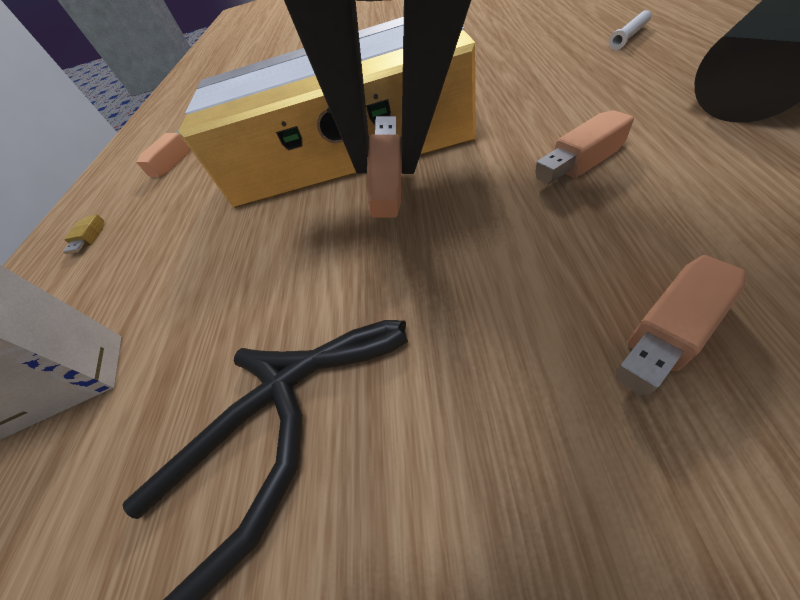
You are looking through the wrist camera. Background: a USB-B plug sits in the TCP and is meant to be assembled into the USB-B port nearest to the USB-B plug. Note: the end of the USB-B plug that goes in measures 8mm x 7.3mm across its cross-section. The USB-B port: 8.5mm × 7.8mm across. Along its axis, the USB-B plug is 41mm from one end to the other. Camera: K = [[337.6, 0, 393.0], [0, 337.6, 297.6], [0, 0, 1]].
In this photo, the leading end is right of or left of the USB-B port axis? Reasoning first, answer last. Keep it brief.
Leading end at (386, 123), USB-B port at (379, 113)
Gap along the axis ≈ 10.3 mm
Pushed straight in, it lands at (382, 112)
Its miss has a component of 3.2 px right
Scale that way ≈ 2.39 px/mm
Offset = 3.2 / 2.39 = 1.3 mm
Answer: right
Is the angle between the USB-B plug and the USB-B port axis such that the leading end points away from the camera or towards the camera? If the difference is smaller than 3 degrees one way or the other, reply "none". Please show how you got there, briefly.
Leading end at (386, 123)
30 mm back along its center line: (384, 184)
If it were straight, that would be at (398, 163)
The difference has a component of 17.9 px away from the camera
At about 2.47 px/mm, that's 17.9 / 2.47 = 7.2 mm
Its rear end leans asin(7.2 / 30) = 14° that way, so its leading end points towards the camera
Answer: towards
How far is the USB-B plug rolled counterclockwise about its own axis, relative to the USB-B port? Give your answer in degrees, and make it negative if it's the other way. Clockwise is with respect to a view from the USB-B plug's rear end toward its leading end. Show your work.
Across its leading end, its midline runs from (376, 123) to (396, 123)
Matched to the USB-B port, that would run from (376, 125) to (396, 122)
So it's rolled about 10° clockwise
Answer: -10
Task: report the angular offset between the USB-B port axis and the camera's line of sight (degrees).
24 degrees
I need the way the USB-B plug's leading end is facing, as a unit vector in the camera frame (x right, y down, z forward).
[0.02, -0.93, 0.36]
